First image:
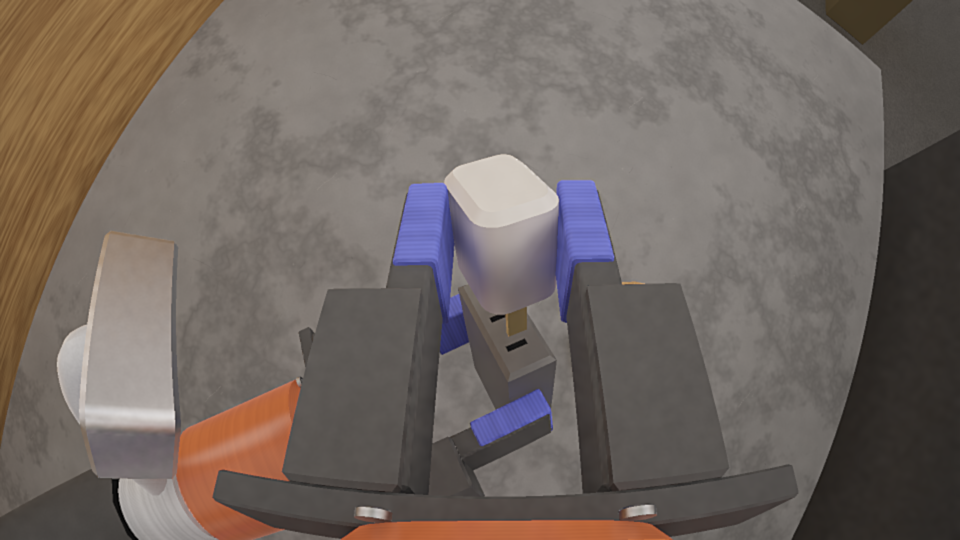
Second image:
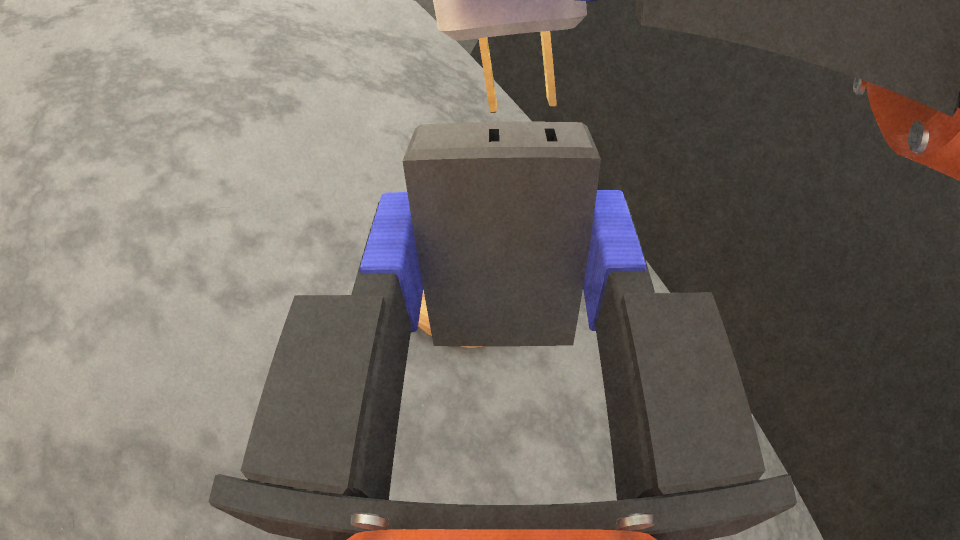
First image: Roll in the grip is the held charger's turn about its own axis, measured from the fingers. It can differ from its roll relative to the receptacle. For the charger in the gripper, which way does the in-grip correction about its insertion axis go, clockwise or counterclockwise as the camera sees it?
clockwise
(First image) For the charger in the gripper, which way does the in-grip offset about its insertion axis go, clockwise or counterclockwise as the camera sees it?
counterclockwise
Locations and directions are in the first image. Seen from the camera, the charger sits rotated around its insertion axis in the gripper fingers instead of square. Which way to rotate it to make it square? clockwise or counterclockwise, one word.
clockwise
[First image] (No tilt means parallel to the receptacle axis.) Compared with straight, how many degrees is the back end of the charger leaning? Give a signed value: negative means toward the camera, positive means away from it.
+7°
